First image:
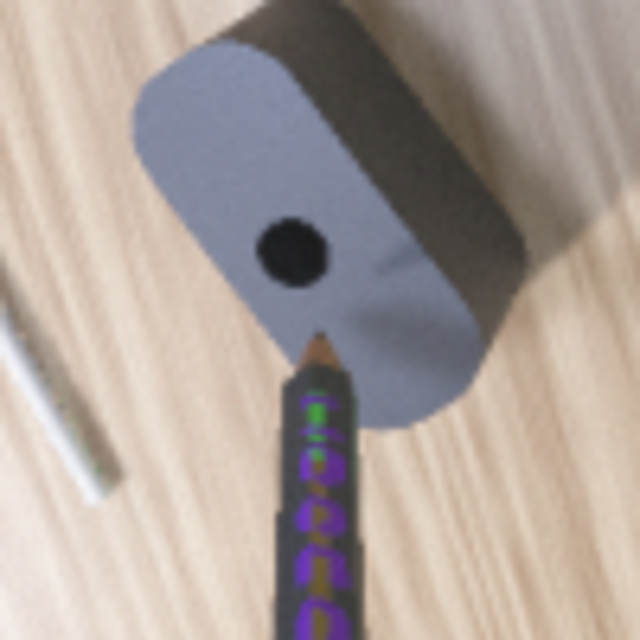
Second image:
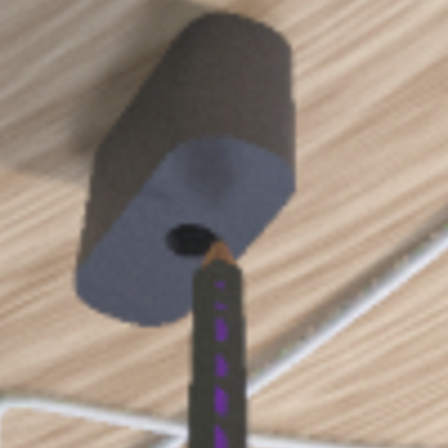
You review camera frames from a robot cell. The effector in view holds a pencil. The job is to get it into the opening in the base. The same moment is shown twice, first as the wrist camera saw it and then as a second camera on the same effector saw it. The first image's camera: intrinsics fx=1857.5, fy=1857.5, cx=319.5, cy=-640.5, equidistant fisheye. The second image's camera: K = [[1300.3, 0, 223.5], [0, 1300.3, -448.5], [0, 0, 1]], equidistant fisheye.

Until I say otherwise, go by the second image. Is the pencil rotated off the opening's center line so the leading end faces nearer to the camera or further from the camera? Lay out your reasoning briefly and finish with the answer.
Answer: If it were straight, the pencil would be seen about 47° from end-on
It's seen about 30° from end-on
Its rear end leans 47 - 30 = 17° nearer to the camera, so its leading end points further from the camera
So: Further

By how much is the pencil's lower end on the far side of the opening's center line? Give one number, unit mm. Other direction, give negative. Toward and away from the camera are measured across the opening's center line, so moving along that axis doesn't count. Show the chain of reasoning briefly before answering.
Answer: The second image: leading end at (219, 237), opening at (191, 241)
The first image: leading end at (320, 331), opening at (293, 253)
Let g be the gap along the axis, d the offset away from the second image's camera, and s the offset to the right in the second image
s ≈ 5.1 mm
In the second image it looks -1.1 mm out along the axis: 0.74 g + 0.67 d - 0.01 s = -1.1
In the first image it looks 9.2 mm across the axis (right is positive): -0.98 d + 0.2 s = 9.2
Solving: g = 6.1 mm, d = -8.3 mm
So: -8.3

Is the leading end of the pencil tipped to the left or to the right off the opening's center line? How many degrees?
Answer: Left, 1°
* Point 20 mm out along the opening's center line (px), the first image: (247, 304)
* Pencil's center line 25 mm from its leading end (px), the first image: (320, 436)
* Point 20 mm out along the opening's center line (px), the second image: (185, 320)
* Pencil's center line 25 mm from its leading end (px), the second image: (219, 311)
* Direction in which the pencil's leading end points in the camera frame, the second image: [0.00, 0.00, 1.00]
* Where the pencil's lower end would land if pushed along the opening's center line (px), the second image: (220, 213)
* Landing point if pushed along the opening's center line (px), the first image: (332, 315)

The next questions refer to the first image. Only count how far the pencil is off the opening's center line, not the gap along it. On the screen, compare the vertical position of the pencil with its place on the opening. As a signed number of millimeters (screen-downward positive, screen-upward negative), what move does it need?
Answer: -8.3 mm

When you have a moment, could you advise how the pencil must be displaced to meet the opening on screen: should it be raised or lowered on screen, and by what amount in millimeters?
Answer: Raised, 8.3 mm
